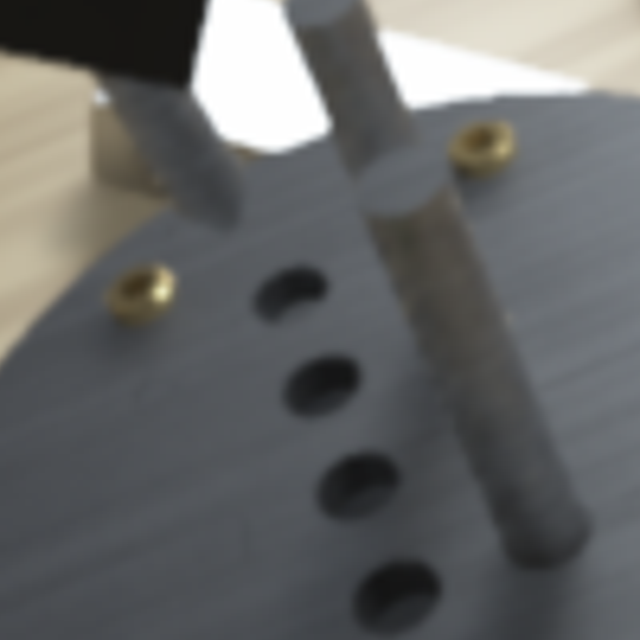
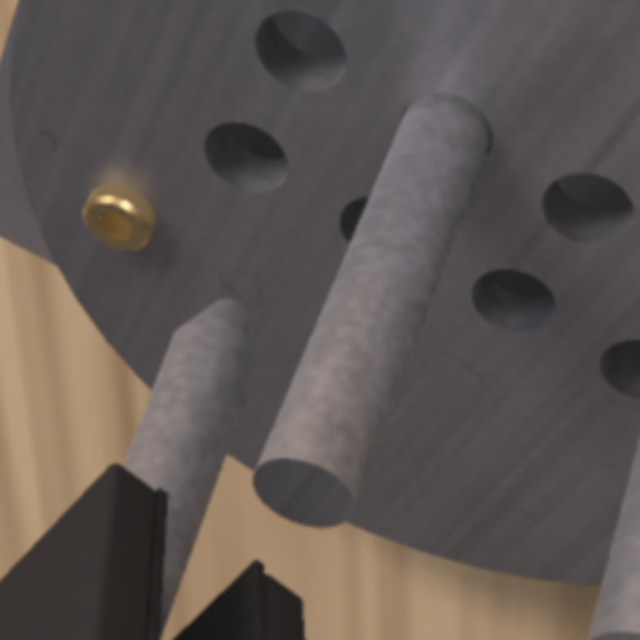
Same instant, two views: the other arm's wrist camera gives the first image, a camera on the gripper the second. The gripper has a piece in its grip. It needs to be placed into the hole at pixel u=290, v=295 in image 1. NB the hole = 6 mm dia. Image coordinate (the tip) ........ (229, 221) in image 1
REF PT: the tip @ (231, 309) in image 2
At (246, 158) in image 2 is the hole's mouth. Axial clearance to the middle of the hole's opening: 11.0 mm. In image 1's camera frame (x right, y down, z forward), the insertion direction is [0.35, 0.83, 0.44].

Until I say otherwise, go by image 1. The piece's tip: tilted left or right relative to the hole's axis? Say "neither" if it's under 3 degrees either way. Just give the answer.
Right
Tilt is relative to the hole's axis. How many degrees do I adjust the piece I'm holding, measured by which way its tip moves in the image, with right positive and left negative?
-5°
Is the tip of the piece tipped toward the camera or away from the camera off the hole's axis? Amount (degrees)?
4 degrees away
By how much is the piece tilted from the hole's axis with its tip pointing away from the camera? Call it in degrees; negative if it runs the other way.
+4
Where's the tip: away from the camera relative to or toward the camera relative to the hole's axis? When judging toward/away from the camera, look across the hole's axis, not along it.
Toward
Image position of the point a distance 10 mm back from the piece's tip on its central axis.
(171, 126)
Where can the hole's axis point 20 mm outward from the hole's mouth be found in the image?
(197, 90)
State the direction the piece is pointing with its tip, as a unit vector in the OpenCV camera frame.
[0.41, 0.76, 0.50]
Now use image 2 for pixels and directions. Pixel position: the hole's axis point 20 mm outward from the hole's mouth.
(141, 372)
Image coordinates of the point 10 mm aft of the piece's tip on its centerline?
(184, 434)
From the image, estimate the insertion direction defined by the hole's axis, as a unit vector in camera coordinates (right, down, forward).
[0.30, -0.78, 0.54]
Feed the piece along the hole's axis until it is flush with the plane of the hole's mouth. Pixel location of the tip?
(283, 196)
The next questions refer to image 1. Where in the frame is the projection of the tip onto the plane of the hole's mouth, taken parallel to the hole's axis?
(280, 332)
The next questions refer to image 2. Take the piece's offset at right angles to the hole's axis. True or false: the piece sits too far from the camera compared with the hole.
True
